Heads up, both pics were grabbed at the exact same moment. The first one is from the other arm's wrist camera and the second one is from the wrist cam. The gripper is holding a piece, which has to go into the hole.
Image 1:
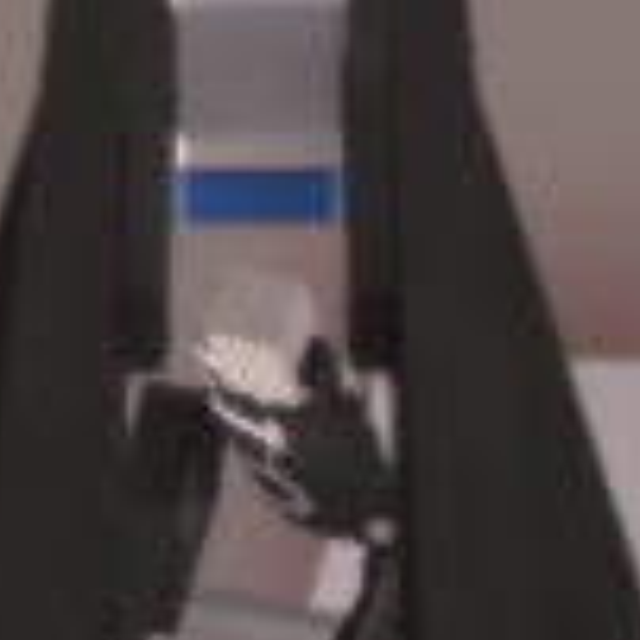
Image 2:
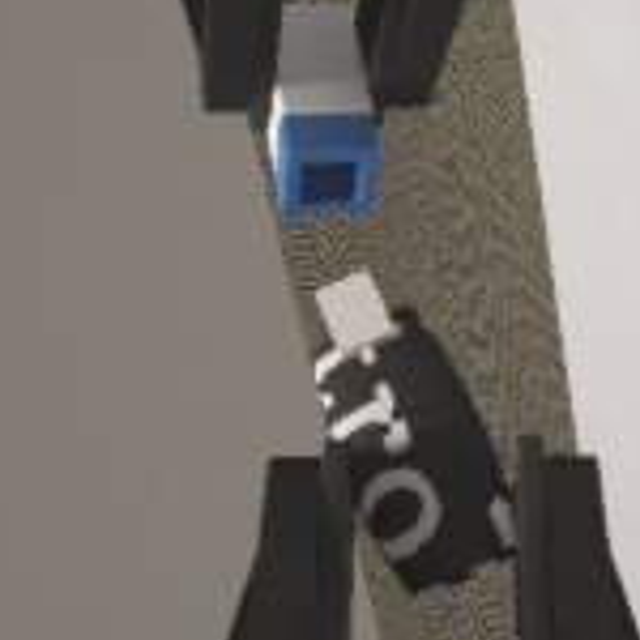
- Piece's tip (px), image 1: (253, 307)
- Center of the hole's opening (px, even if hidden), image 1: (258, 162)
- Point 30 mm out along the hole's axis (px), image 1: (258, 395)
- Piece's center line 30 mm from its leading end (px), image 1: (330, 502)
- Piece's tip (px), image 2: (347, 294)
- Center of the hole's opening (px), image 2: (330, 185)
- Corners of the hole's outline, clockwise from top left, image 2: (302, 165), (362, 163), (356, 204), (298, 206)
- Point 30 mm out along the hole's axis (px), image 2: (369, 419)
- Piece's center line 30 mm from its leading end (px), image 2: (458, 550)
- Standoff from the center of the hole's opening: 15.8 mm
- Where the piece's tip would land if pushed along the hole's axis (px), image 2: (328, 177)
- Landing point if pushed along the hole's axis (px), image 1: (253, 177)

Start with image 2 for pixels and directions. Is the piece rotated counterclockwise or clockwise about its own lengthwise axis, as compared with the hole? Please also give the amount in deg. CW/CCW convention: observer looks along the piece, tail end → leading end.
Counterclockwise, 21.1 degrees

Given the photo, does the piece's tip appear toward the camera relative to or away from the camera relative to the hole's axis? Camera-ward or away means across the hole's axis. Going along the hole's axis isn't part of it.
Toward

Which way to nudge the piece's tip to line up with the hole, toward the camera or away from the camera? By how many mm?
Away, 1.2 mm

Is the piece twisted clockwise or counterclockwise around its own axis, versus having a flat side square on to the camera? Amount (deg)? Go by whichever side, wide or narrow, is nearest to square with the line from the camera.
Hard to tell from this view: somewhere between 10.0 degrees clockwise and 19.0 degrees counterclockwise. A closer look or another angle would help.

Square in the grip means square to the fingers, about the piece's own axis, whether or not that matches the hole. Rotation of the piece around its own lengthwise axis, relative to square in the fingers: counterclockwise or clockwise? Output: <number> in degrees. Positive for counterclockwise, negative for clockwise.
+12.5

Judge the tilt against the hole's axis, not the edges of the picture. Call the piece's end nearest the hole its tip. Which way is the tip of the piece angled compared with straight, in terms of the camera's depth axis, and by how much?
Toward the camera, 2.8°

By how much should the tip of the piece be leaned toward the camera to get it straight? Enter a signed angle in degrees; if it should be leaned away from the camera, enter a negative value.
-2.8°

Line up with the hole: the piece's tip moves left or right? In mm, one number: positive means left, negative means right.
-0.1

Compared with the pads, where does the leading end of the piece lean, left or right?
Left
